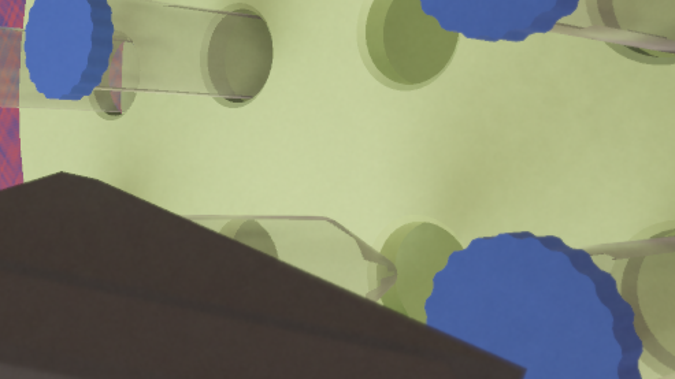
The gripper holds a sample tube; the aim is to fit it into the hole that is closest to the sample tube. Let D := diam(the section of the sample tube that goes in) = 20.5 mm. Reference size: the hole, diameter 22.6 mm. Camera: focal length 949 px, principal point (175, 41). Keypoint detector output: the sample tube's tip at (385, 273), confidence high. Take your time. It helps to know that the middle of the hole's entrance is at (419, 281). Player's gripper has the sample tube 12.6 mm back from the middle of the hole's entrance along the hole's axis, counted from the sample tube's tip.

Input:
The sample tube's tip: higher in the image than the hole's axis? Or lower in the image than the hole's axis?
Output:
Higher
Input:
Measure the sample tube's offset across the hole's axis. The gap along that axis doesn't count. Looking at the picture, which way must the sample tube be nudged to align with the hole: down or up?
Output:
Down
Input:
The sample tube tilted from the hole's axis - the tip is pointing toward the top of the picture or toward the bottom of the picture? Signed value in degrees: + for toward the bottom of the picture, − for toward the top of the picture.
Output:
2.2
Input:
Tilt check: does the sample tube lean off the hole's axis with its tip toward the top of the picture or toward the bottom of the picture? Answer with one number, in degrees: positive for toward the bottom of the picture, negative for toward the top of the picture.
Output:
2.2
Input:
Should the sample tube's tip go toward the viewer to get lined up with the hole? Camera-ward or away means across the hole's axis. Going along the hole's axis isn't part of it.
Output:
No
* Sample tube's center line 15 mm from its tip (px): (331, 276)
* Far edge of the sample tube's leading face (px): (374, 274)
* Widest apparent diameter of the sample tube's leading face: 29 px
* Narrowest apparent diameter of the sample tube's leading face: 22 px
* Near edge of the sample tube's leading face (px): (397, 271)
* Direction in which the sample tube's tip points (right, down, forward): [0.76, 0.12, 0.64]
